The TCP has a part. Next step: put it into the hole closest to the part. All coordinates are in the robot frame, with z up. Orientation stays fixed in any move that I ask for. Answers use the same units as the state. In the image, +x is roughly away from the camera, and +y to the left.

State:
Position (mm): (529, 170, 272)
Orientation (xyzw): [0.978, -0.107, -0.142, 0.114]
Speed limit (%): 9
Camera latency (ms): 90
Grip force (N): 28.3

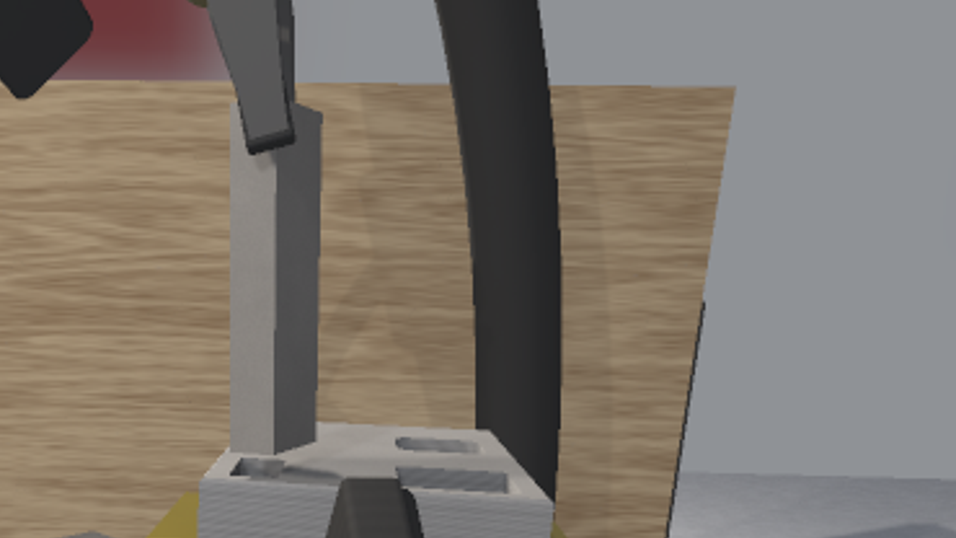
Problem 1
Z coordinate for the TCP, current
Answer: 272
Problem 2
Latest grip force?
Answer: 28.3 N
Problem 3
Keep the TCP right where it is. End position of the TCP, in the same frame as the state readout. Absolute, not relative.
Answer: (529, 170, 272)
